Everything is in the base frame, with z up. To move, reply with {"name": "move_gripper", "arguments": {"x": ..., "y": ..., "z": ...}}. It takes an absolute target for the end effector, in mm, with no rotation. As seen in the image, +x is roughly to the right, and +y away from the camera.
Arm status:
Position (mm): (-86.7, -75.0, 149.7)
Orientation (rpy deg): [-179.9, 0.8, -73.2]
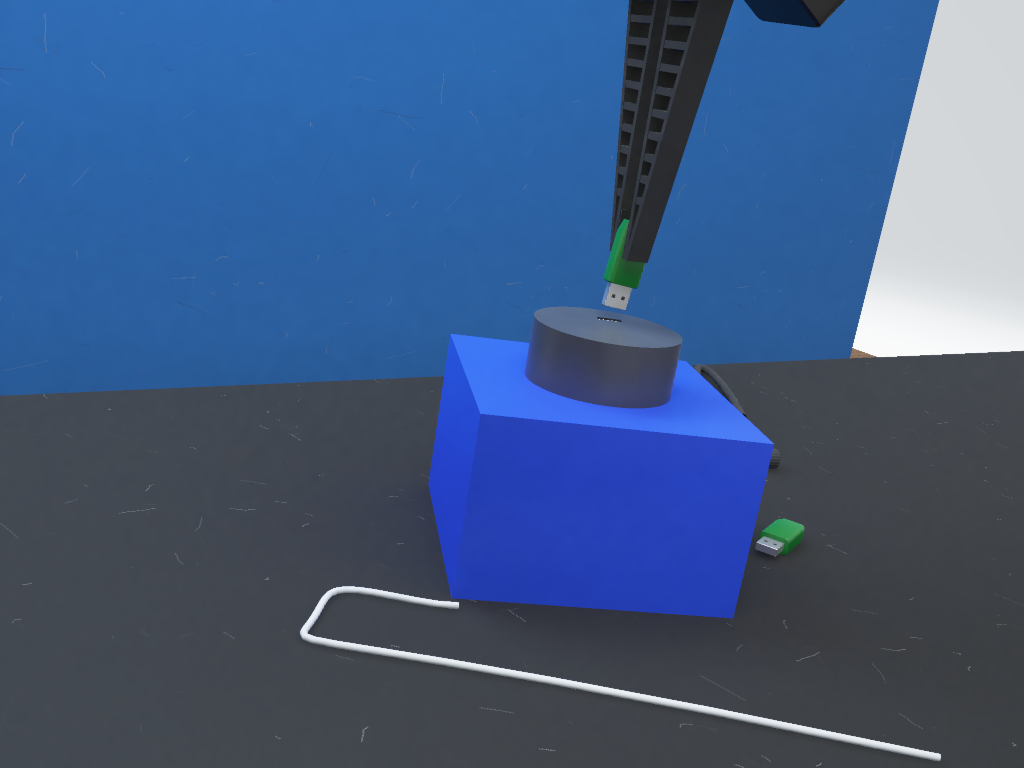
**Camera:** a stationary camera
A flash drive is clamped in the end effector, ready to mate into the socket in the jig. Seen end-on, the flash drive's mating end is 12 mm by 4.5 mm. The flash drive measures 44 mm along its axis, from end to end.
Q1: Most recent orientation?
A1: [-179.9, 0.8, -73.2]
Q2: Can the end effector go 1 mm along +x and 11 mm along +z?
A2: {"name": "move_gripper", "arguments": {"x": -85.7, "y": -75.0, "z": 160.7}}
